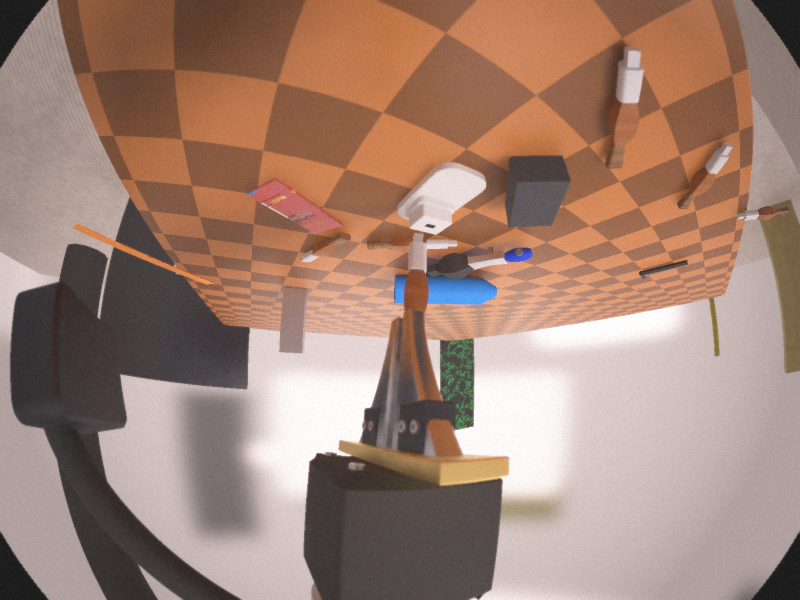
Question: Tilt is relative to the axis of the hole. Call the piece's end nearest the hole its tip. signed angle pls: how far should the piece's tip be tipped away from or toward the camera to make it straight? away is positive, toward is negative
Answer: -15°
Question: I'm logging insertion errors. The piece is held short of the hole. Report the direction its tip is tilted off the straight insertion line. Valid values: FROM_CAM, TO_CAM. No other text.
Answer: FROM_CAM
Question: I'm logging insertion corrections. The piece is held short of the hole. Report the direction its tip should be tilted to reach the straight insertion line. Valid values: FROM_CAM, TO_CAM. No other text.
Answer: TO_CAM
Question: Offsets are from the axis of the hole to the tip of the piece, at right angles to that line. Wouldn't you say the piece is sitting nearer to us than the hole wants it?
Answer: Yes
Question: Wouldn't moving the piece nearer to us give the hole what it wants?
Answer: No
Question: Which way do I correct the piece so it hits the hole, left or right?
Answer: right
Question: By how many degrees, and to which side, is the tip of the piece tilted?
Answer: 2° to the right
